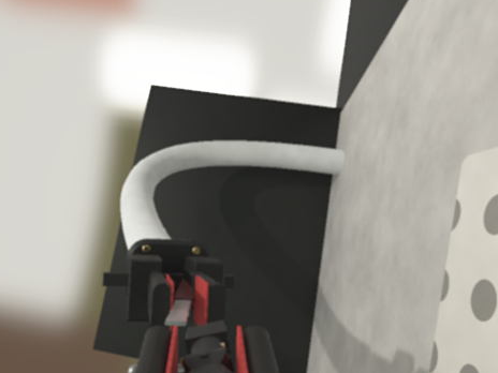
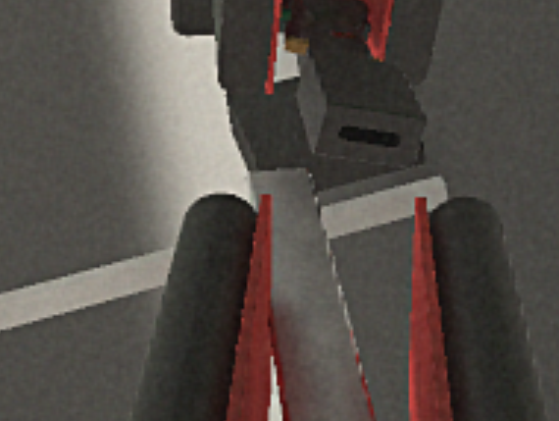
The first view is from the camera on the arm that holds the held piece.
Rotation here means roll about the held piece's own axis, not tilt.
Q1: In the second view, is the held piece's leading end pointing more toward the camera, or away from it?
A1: toward
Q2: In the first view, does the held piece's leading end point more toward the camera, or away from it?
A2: away
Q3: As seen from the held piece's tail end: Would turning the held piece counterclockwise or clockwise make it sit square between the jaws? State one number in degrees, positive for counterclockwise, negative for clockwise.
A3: -12
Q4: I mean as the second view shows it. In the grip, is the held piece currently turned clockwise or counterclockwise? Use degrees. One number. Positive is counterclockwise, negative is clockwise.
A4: -12
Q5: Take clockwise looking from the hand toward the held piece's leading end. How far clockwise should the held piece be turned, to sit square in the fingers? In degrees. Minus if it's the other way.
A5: +12
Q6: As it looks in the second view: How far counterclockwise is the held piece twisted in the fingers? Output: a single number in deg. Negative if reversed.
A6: -12
